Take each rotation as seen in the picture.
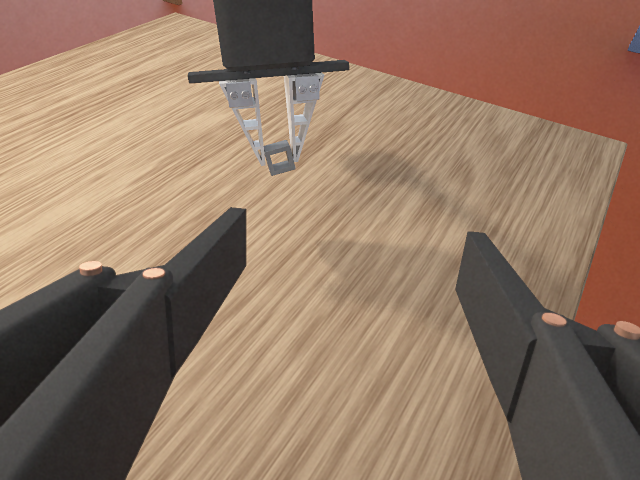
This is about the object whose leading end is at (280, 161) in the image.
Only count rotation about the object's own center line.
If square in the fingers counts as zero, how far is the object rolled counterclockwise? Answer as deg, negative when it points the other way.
9.2

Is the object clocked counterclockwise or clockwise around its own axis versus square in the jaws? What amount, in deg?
Counterclockwise, 9.2°
